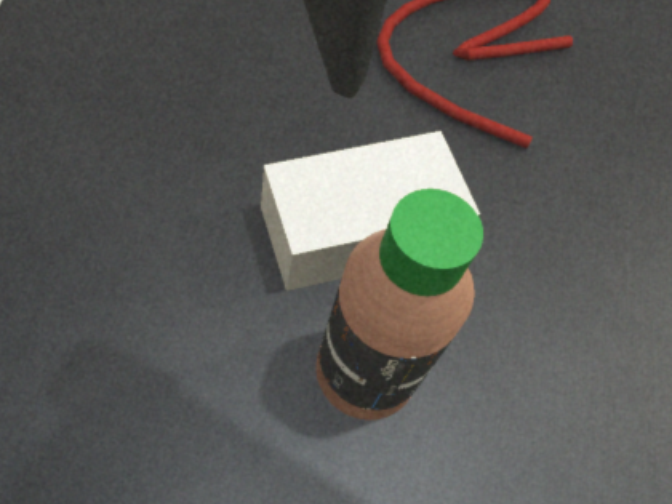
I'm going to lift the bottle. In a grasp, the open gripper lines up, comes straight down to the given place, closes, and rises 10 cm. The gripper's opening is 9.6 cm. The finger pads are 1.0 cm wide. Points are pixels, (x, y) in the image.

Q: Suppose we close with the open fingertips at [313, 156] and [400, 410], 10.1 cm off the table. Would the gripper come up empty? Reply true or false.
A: true
